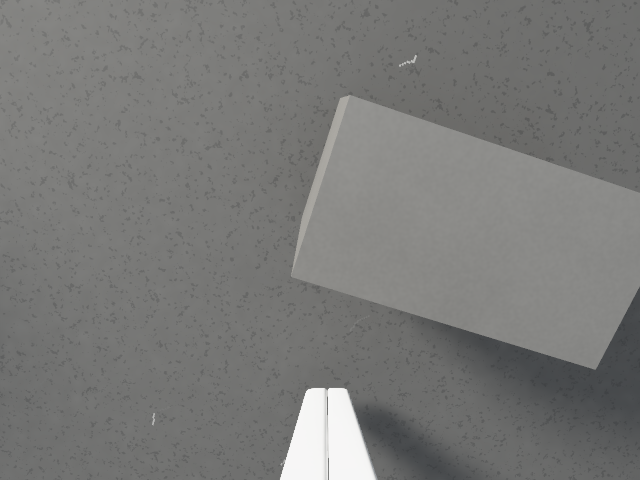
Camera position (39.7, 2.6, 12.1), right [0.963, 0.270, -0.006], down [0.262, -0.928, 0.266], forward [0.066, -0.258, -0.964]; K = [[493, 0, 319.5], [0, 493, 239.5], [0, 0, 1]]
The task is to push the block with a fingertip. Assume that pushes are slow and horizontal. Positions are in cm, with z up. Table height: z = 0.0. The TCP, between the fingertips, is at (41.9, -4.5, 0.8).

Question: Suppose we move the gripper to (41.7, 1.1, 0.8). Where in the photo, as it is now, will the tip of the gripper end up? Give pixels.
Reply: (387, 193)

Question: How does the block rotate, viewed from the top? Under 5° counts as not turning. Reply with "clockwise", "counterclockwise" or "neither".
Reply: clockwise

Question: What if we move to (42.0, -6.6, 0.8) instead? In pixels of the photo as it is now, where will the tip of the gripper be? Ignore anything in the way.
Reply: (311, 462)

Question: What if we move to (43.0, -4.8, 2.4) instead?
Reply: (370, 457)
